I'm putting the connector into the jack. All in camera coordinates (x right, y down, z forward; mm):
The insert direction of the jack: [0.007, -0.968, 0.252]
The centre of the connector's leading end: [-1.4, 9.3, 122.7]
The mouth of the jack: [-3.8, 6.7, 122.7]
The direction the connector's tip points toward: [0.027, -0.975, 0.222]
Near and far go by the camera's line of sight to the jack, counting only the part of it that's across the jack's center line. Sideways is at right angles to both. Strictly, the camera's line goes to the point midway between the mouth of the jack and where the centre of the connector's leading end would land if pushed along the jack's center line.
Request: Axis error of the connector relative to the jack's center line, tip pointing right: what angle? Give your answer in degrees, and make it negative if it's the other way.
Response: 1
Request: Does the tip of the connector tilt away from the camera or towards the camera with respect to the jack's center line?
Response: Towards
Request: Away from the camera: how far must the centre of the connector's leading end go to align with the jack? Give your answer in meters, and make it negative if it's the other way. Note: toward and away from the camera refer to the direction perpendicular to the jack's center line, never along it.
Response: -0.001
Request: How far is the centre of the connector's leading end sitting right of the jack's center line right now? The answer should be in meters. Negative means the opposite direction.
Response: 0.002
